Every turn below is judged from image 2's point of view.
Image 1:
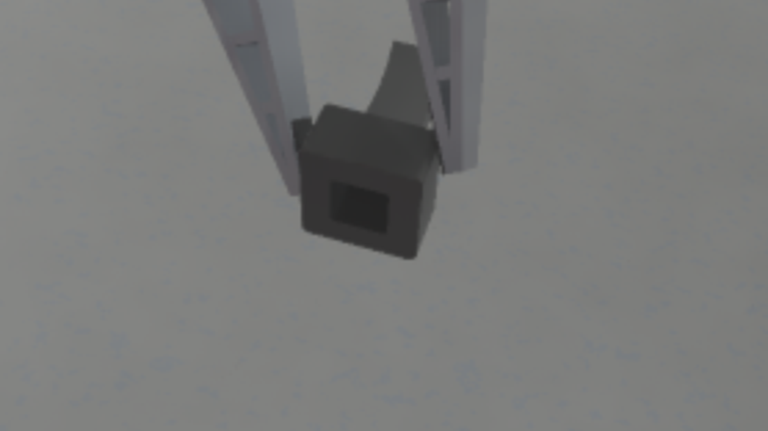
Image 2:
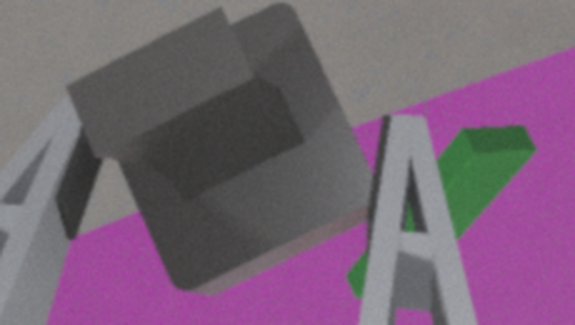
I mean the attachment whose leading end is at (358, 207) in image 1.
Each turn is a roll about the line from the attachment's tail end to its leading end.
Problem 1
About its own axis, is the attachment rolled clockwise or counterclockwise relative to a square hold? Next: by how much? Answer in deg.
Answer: 30° counterclockwise
